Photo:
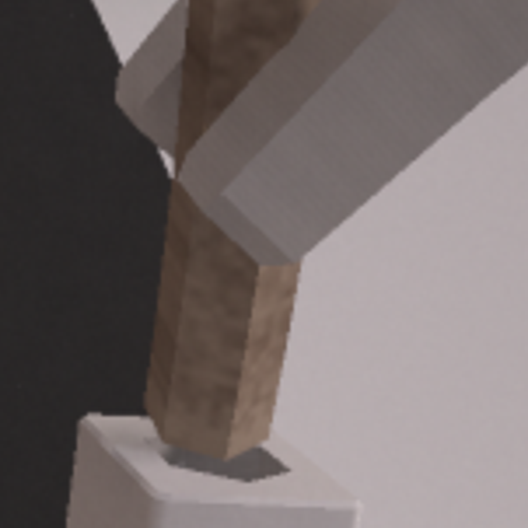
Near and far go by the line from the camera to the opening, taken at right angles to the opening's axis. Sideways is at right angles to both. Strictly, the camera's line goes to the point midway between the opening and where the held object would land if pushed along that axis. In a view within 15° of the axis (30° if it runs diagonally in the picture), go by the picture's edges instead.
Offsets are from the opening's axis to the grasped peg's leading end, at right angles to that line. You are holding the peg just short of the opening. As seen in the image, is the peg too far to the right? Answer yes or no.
No
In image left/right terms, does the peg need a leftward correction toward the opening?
No
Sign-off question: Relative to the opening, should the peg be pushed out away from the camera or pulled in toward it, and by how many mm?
In toward the camera, 3.1 mm
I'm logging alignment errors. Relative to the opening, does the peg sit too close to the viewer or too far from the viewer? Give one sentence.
It sits too far from the viewer.
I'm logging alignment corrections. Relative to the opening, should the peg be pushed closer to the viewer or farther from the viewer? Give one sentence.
It should be pushed closer to the viewer.
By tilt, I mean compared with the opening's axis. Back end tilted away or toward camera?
toward
